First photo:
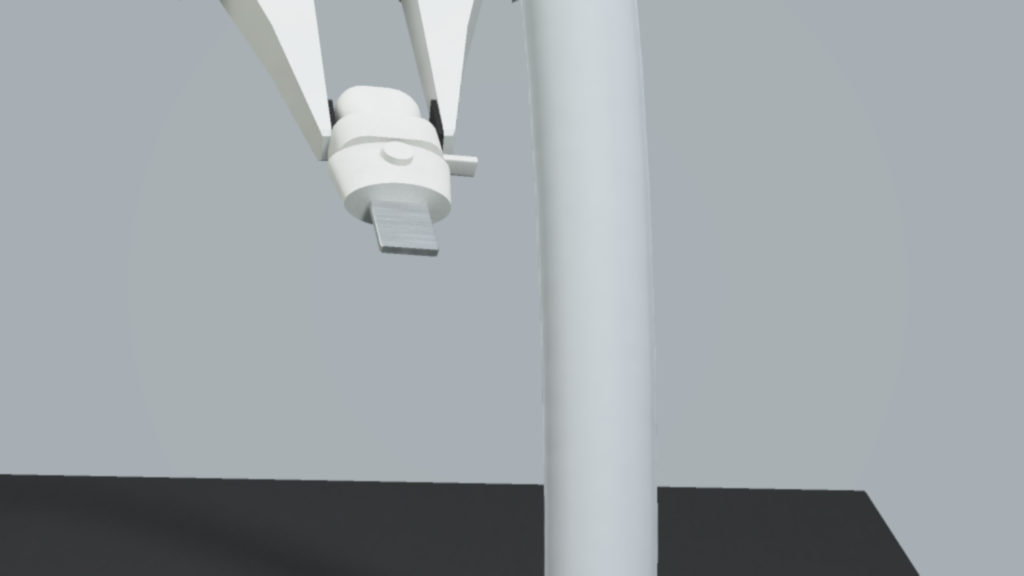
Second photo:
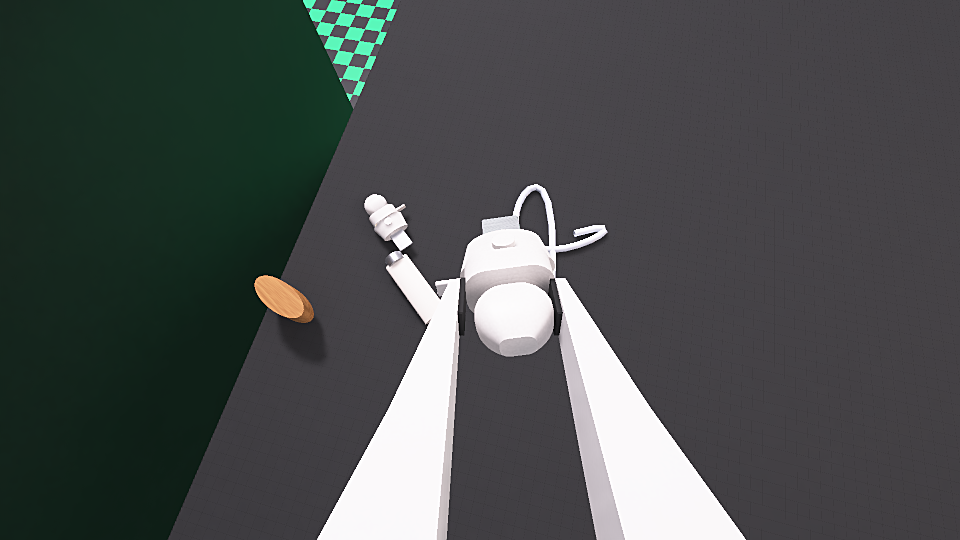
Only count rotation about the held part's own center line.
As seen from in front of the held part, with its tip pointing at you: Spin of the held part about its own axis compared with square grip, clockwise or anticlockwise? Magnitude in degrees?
clockwise, 7 degrees
